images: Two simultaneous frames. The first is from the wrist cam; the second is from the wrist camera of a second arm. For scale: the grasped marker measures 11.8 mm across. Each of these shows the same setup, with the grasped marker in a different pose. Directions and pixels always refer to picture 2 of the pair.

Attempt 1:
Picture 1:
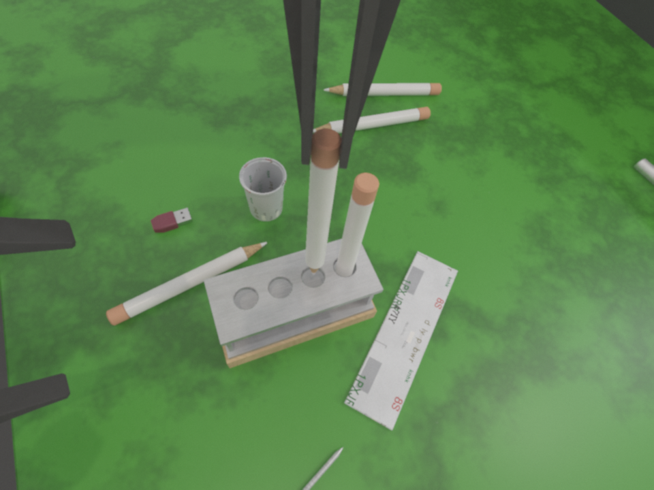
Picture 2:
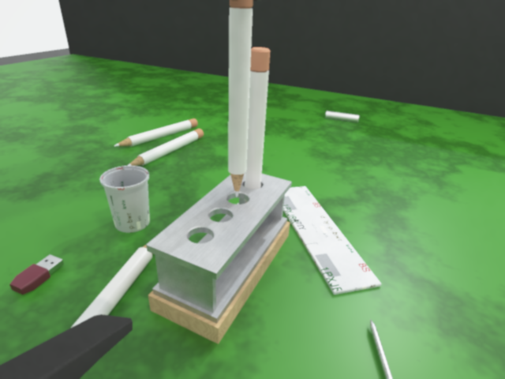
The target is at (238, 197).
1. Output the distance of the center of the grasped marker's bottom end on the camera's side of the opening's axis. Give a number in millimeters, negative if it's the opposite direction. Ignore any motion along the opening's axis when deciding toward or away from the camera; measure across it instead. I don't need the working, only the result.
-1.3
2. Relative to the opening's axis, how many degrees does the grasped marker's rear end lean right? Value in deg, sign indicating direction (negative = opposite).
0
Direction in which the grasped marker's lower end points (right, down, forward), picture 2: [-0.04, 0.86, 0.51]

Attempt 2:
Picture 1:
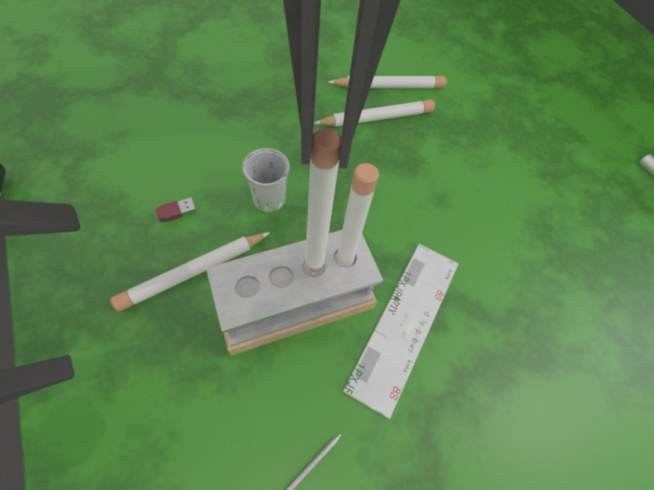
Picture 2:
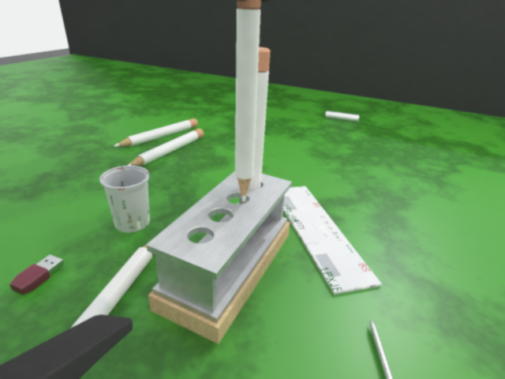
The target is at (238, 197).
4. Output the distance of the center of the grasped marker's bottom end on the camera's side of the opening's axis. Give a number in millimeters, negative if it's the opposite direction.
4.3
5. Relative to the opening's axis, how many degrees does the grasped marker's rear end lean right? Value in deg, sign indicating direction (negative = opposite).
-1
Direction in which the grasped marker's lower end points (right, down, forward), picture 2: [-0.04, 0.87, 0.50]

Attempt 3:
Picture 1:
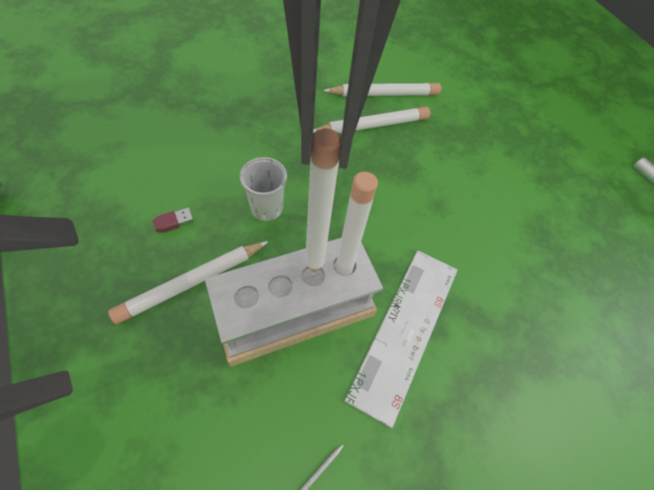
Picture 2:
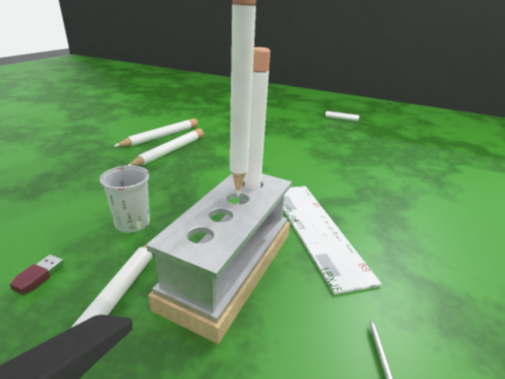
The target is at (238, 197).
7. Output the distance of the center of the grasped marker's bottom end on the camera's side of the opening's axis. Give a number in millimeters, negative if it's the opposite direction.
0.0
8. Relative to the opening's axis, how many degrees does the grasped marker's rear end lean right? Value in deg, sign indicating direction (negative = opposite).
0
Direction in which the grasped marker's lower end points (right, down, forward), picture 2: [-0.05, 0.86, 0.51]

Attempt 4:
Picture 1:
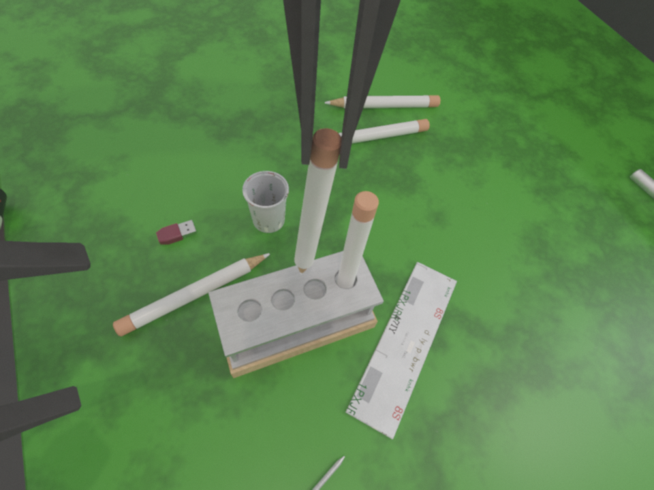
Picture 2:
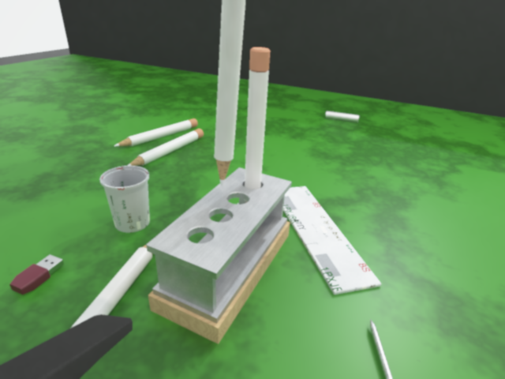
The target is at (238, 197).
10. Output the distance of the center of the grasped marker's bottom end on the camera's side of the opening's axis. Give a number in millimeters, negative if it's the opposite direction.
2.1
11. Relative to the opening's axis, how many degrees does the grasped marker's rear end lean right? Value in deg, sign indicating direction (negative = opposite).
3
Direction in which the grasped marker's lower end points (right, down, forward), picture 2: [-0.10, 0.88, 0.47]

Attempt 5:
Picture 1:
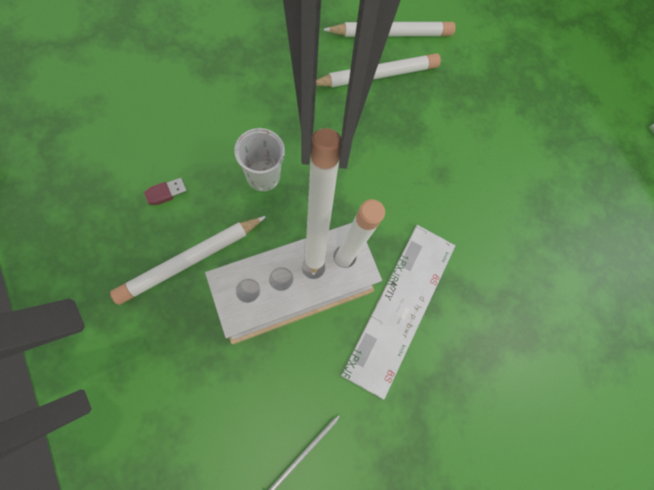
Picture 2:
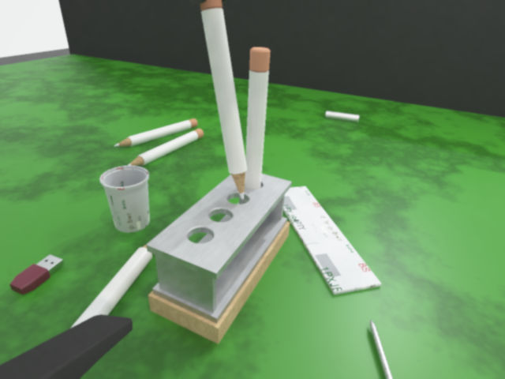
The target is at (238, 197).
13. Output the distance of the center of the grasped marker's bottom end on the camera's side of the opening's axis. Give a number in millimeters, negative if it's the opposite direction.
3.5
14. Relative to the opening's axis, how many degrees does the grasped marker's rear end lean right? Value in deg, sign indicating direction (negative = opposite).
-11
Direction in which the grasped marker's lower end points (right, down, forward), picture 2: [0.14, 0.92, 0.36]

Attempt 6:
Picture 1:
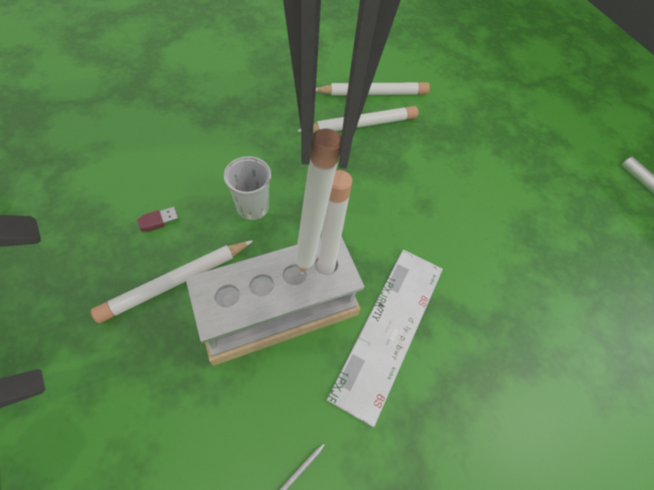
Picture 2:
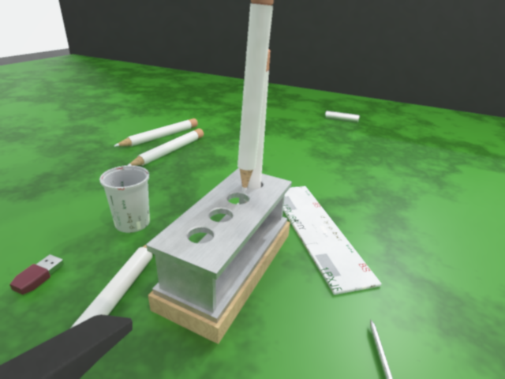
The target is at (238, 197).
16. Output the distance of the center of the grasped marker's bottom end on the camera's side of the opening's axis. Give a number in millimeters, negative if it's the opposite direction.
-3.0
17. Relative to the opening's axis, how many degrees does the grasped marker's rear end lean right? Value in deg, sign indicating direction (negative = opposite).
3
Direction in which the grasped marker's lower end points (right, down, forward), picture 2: [-0.09, 0.88, 0.47]
